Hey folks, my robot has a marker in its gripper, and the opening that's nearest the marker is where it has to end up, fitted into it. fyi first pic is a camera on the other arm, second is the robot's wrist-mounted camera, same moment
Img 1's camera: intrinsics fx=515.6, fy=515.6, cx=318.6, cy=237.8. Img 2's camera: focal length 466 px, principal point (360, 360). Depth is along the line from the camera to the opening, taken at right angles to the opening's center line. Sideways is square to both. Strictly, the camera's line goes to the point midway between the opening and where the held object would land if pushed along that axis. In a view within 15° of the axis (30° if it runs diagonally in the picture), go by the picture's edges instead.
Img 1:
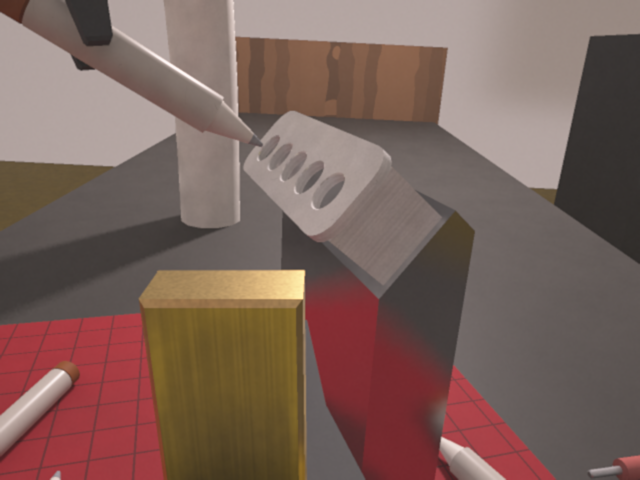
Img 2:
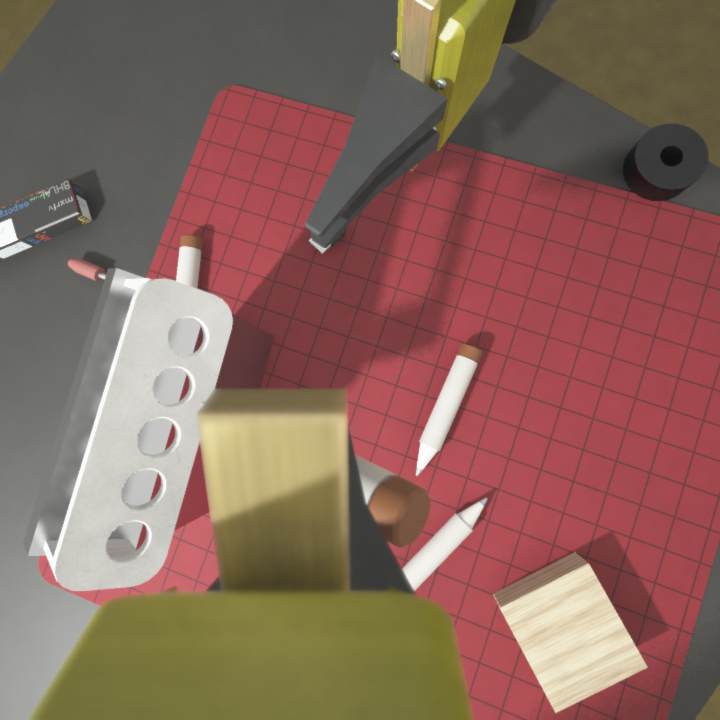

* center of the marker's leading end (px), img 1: (262, 145)
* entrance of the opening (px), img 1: (308, 177)
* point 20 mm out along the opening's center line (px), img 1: (272, 144)
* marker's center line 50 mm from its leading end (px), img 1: (136, 68)
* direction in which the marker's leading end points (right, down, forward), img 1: [0.80, 0.45, 0.40]
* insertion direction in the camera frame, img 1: [0.68, 0.55, 0.49]
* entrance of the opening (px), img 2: (174, 387)
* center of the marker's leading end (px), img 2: (202, 403)
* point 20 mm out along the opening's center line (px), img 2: (195, 396)
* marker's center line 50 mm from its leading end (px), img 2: (294, 453)
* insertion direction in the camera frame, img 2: [-0.67, -0.12, 0.74]
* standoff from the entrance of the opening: 22.0 mm
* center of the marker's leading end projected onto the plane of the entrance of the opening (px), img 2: (179, 393)
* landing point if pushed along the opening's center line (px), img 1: (303, 181)

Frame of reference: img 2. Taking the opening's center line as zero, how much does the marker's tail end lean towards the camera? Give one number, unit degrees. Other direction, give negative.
-10.0

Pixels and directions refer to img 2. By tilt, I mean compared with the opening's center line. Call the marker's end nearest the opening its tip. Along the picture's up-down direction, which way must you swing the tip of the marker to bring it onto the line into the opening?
Downward

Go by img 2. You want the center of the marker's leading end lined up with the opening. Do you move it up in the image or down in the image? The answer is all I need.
up

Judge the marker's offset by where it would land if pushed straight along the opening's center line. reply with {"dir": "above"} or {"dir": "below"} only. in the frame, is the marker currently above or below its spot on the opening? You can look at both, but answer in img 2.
{"dir": "below"}

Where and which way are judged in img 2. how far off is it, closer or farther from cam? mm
farther, 3.0 mm

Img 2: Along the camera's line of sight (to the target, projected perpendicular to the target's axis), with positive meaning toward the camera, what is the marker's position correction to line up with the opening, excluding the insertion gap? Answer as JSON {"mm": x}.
{"mm": 3.0}
